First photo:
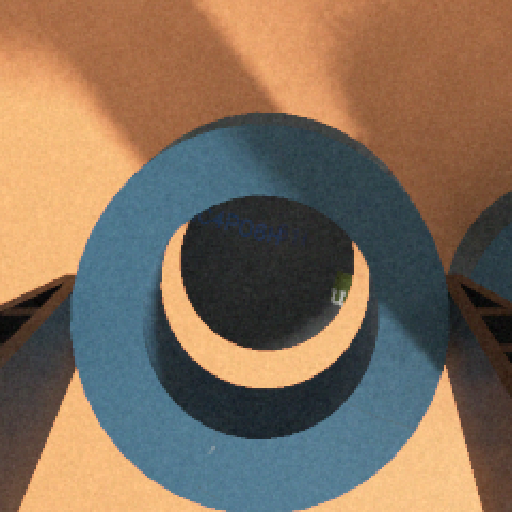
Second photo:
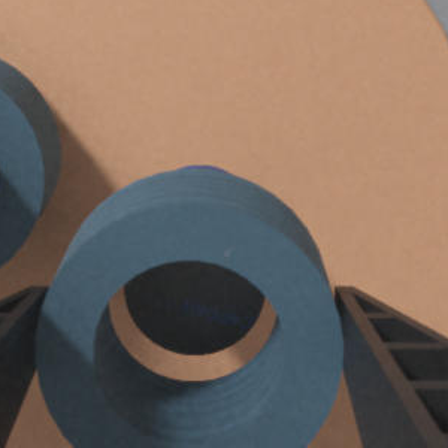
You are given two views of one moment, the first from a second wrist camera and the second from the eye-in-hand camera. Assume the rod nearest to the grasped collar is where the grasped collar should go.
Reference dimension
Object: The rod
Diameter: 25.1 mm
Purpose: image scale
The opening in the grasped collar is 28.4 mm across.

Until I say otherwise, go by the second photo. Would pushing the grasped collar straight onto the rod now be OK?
Yes. It's lined up and straight, so push it straight on.
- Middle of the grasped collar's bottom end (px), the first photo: (265, 280)
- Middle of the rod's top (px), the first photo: (267, 260)
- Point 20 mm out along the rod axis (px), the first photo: (262, 296)
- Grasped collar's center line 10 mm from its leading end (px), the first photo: (262, 299)
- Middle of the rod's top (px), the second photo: (194, 287)
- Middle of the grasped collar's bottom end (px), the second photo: (193, 300)
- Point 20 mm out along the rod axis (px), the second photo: (190, 344)
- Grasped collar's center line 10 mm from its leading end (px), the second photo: (191, 329)
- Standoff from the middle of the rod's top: 7.3 mm
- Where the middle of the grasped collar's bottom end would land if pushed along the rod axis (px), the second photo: (194, 282)
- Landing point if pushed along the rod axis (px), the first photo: (267, 268)
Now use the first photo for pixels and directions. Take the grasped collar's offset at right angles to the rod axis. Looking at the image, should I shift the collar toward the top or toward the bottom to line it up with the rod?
Shift it toward the top of the image.
